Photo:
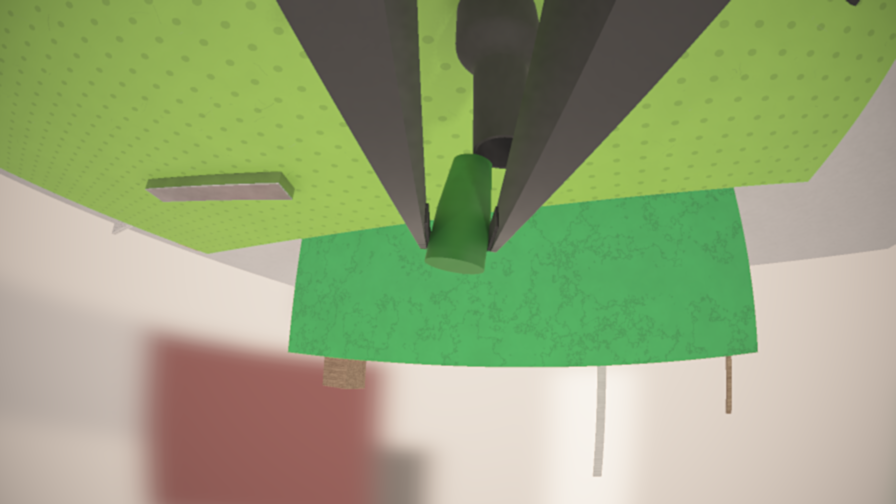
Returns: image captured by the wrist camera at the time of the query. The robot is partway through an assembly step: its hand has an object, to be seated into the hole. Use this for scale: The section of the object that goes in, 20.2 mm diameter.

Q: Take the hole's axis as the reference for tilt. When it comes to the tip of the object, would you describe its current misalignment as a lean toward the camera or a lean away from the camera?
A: Toward

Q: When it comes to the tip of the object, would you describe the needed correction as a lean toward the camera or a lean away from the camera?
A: Away

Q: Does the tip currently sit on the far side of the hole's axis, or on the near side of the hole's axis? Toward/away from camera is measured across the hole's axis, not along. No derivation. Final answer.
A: Far side

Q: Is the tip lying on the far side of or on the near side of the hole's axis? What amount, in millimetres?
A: 5.7 mm to the far side

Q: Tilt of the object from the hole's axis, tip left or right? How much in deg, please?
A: 8° right

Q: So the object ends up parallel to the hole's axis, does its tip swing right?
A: No
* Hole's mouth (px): [504, 153]
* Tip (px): [472, 163]
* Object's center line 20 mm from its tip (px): [464, 210]
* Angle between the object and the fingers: 94°
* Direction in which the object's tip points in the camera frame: [0.18, -0.95, 0.25]
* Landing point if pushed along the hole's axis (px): [472, 160]
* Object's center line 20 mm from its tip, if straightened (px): [471, 210]
